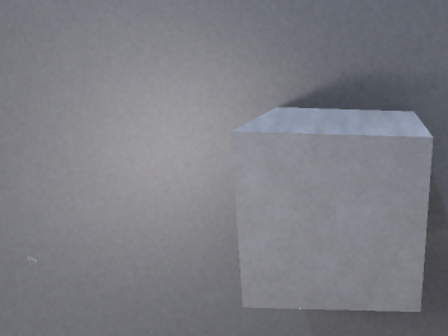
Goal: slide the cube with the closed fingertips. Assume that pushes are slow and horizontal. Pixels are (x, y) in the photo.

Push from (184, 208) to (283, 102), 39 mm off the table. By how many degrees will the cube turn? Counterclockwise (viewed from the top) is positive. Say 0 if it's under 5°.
-32
